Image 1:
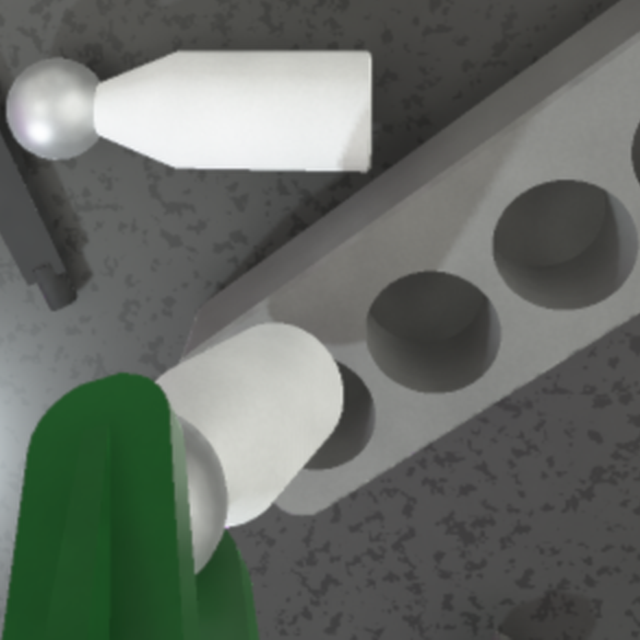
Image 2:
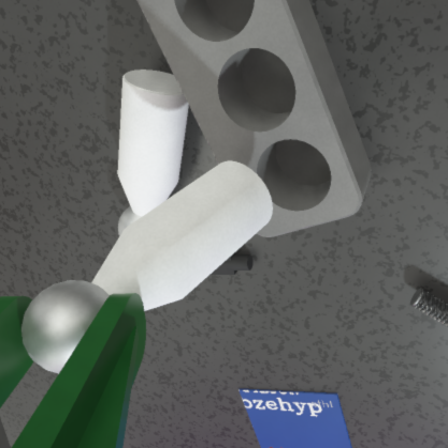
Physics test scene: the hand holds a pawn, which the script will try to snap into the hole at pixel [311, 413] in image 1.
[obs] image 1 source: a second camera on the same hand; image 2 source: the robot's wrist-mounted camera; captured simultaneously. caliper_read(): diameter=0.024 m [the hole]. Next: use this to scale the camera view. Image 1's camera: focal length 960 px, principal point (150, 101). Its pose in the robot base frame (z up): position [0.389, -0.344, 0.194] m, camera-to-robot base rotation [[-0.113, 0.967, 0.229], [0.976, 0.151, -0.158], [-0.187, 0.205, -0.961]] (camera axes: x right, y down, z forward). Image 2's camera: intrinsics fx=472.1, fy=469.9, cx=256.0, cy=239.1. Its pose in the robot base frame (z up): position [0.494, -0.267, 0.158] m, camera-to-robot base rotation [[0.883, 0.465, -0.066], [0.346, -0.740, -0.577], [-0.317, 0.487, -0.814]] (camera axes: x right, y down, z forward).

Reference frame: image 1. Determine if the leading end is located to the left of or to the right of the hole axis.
Left
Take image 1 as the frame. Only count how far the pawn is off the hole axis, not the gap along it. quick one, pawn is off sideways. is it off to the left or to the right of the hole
to the left
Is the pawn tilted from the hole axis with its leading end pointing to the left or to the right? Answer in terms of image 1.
Right
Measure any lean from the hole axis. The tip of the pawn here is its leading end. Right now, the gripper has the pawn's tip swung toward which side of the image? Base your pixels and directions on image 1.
Right
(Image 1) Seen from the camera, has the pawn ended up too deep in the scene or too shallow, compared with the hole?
Too shallow
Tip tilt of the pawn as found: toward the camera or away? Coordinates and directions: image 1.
As found, the tip is tilted 15° away from the camera.
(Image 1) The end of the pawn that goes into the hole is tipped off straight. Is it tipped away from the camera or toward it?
away
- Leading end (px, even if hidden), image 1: (279, 388)
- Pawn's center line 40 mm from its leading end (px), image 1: (202, 448)
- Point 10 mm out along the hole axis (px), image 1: (309, 441)
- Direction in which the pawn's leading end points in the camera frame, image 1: [0.39, 0.07, 0.92]
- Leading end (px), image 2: (242, 195)
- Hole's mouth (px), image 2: (293, 176)
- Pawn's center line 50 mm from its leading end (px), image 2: (113, 294)
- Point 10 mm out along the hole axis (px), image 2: (284, 189)
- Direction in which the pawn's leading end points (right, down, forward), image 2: [0.59, -0.53, 0.61]
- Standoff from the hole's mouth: 12.5 mm
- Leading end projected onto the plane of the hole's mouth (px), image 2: (255, 179)
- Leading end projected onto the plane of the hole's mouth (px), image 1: (283, 355)
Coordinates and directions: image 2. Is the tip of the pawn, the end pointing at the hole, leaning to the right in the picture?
Yes
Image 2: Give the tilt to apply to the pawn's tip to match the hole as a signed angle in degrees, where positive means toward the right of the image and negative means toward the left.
-18°
